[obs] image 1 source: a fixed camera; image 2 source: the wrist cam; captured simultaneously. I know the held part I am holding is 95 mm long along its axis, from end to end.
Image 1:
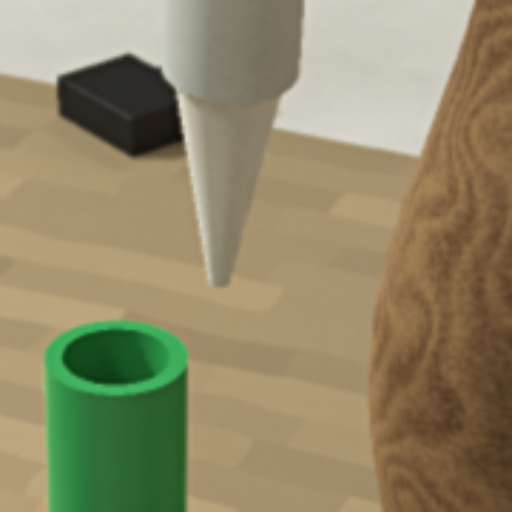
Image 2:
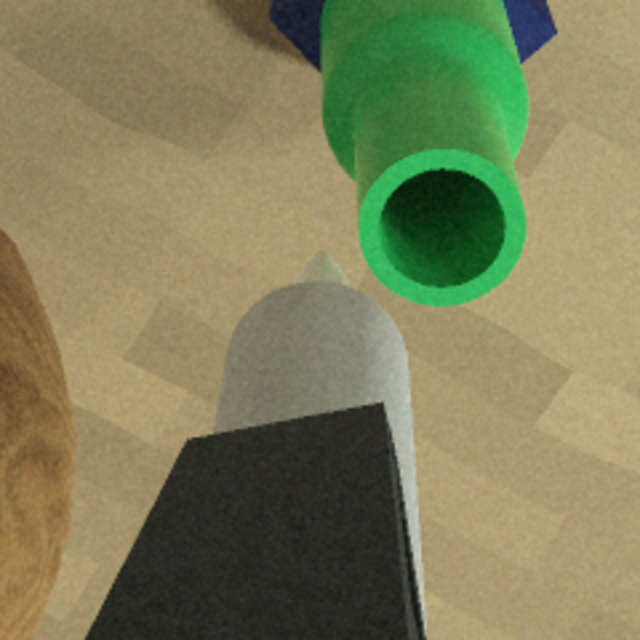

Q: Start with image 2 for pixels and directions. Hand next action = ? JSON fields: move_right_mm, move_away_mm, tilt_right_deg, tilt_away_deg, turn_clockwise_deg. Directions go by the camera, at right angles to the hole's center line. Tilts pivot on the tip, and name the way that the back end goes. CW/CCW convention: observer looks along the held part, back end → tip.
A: {"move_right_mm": 11.4, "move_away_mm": 0.9, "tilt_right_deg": 0, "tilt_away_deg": 6, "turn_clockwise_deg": 0}
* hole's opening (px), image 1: (116, 356)
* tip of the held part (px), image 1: (219, 281)
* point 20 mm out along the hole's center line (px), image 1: (114, 196)
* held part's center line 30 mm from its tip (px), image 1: (231, 44)
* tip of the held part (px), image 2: (321, 264)
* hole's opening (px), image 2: (442, 228)
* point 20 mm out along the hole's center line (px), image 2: (454, 316)
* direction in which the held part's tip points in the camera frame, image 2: [-0.01, -0.16, 0.99]
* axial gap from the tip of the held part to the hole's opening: 8.8 mm
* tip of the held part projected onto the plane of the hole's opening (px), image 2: (321, 227)
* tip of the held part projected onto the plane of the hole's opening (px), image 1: (218, 350)
